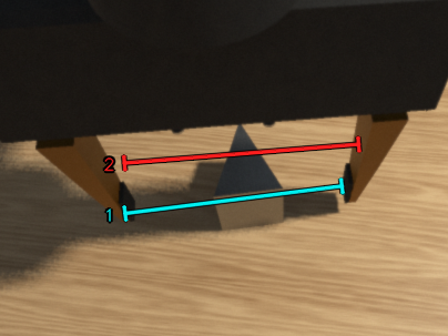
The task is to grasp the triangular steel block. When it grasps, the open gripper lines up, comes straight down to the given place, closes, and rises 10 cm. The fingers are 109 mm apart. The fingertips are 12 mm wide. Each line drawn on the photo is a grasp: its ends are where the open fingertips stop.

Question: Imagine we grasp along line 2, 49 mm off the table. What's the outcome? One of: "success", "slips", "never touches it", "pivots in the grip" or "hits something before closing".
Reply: never touches it
